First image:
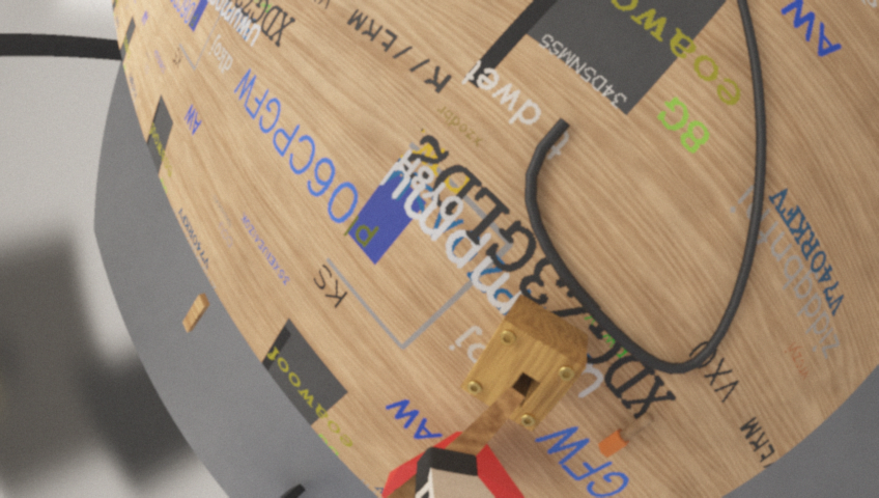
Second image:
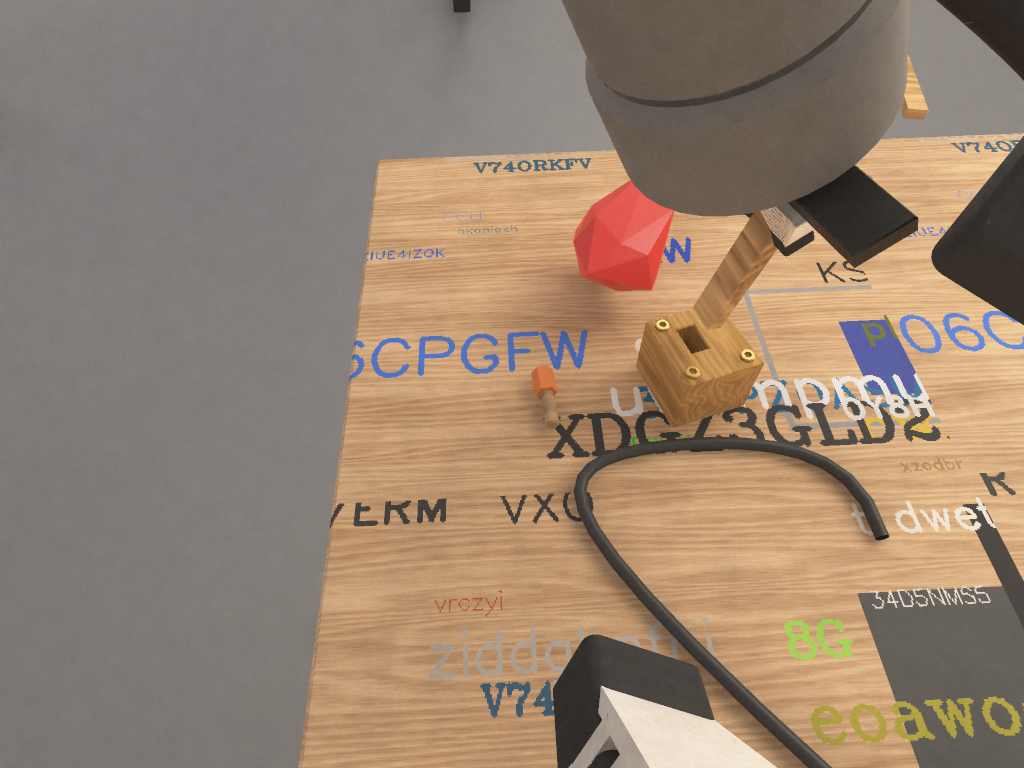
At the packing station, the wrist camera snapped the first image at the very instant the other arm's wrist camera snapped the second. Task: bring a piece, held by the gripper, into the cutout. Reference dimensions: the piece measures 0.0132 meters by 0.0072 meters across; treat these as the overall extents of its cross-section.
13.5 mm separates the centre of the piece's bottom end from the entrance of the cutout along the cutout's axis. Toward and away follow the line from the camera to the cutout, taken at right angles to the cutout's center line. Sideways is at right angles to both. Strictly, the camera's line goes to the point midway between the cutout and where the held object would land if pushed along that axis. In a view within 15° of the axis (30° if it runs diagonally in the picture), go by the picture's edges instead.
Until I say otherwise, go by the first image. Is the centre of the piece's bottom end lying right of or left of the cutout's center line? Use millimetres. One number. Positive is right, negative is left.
-3
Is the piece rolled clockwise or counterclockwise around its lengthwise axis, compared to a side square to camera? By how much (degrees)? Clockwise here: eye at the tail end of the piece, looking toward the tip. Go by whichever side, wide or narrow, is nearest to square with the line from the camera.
Counterclockwise, 3.3°
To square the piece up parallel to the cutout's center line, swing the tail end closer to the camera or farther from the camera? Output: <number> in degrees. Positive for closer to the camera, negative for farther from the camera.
-7.8
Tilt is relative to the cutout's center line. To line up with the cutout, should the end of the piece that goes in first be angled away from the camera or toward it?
toward
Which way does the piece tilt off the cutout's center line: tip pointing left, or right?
Right
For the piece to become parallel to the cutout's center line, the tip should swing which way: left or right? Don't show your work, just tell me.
Left
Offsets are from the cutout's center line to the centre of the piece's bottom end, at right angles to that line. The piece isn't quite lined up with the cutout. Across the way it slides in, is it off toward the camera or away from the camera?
toward
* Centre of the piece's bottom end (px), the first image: [508, 403]
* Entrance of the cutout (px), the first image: [522, 390]
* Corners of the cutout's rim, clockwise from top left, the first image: [522, 372], [540, 383], [521, 407], [504, 396]
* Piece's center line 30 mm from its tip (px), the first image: [474, 440]
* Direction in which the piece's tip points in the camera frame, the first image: [0.51, 0.01, 0.86]
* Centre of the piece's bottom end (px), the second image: [706, 317]
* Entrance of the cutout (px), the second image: [692, 338]
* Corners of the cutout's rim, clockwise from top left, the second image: [676, 329], [693, 324], [709, 347], [691, 352]
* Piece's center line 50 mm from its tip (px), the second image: [764, 233]
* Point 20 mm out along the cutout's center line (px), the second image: [702, 308]
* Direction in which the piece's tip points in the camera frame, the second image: [-0.18, 0.55, 0.82]
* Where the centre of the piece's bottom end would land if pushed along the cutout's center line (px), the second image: [699, 337]
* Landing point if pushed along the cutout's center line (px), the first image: [516, 385]
